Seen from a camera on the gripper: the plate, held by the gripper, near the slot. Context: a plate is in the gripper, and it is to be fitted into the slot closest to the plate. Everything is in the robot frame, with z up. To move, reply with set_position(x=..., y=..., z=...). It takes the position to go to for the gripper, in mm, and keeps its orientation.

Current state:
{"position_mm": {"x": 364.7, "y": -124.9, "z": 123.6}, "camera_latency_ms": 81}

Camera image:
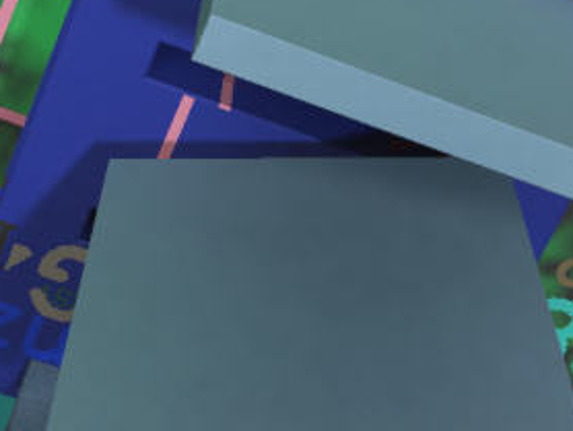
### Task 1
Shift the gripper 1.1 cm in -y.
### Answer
set_position(x=364.7, y=-135.9, z=123.6)
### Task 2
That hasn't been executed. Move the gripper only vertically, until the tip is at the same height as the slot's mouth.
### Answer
set_position(x=364.7, y=-124.9, z=110.2)
